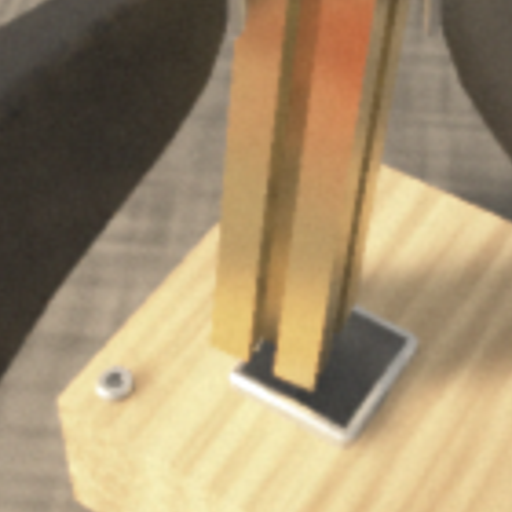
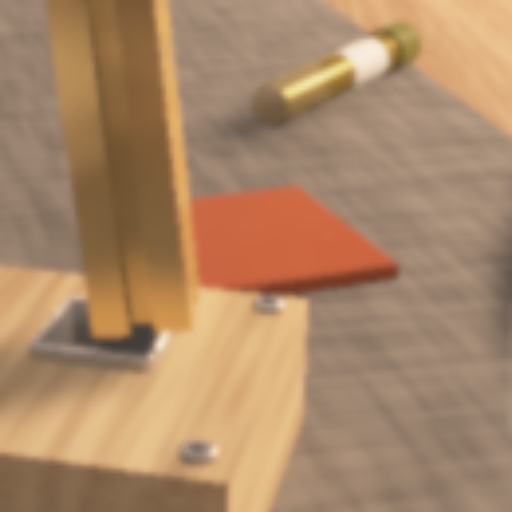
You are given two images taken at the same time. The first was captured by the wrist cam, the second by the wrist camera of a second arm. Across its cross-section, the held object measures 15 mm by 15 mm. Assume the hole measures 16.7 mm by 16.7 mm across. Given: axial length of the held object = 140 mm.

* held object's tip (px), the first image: (284, 324)
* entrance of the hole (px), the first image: (325, 354)
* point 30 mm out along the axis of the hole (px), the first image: (324, 199)
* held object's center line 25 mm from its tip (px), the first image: (299, 206)
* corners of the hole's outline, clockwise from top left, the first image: (307, 286), (409, 338), (345, 429), (238, 371)
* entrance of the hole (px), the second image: (107, 325)
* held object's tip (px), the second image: (147, 314)
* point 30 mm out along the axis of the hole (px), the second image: (104, 140)
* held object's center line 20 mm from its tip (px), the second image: (132, 191)
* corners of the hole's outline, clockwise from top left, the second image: (72, 298), (173, 309), (145, 354), (38, 342)
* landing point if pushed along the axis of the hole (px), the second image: (147, 328)
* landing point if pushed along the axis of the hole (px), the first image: (284, 336)
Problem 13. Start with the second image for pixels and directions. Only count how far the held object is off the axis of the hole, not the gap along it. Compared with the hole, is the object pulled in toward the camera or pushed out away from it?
Pulled in
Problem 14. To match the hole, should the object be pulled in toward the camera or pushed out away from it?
Pushed out
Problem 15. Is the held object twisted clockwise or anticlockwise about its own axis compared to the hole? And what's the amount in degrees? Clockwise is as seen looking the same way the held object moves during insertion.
10° anticlockwise
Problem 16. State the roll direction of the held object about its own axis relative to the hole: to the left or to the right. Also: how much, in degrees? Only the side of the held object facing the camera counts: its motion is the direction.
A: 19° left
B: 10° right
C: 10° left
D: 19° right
B
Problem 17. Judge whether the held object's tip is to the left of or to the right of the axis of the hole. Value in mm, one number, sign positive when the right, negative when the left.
6.2
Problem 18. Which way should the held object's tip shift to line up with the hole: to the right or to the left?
left
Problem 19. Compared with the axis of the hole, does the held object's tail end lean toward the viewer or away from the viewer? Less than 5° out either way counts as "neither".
neither
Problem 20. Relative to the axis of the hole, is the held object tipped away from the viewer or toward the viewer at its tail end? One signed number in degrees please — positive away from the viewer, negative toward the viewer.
2
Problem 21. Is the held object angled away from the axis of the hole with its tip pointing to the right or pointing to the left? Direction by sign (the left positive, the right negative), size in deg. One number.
-6
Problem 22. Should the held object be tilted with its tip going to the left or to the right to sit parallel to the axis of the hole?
left
